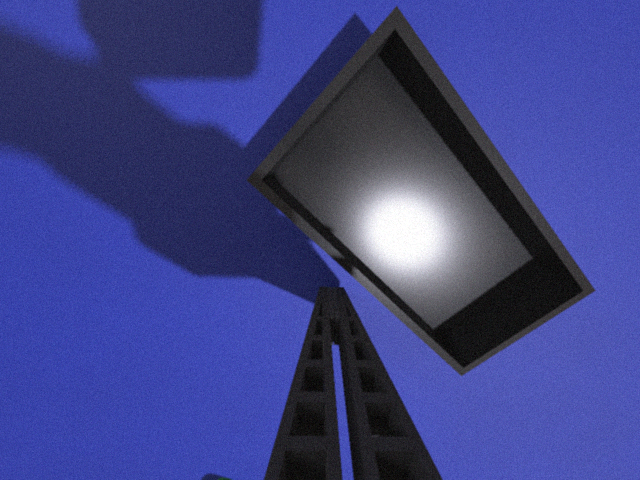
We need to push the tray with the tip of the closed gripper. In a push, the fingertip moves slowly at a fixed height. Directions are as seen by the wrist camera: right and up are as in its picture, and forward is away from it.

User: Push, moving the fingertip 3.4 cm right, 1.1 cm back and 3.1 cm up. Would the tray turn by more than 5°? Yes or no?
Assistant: No

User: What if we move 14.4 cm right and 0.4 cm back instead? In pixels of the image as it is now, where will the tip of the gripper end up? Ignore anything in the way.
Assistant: (599, 301)

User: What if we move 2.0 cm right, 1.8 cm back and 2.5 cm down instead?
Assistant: (375, 360)
